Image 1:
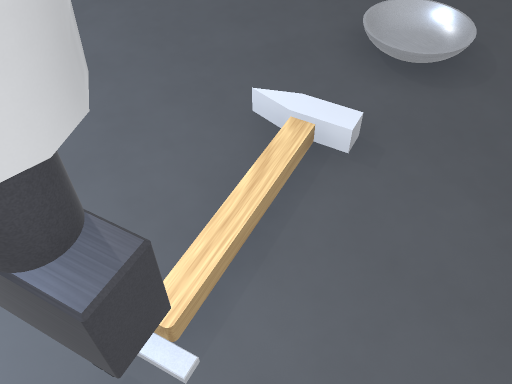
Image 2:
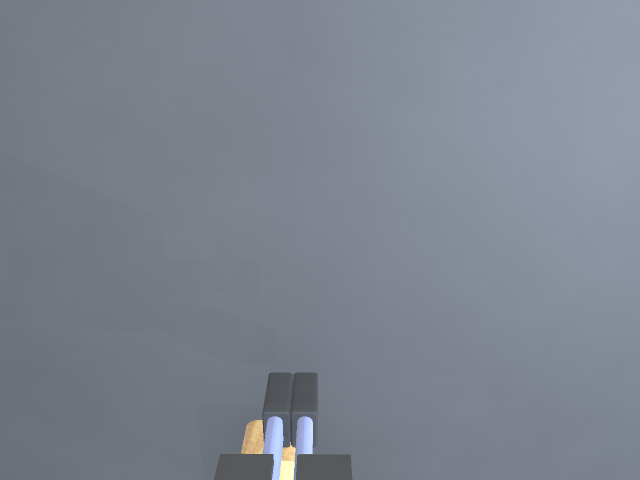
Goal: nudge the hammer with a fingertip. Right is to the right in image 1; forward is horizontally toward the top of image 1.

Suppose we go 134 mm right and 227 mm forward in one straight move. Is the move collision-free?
No.
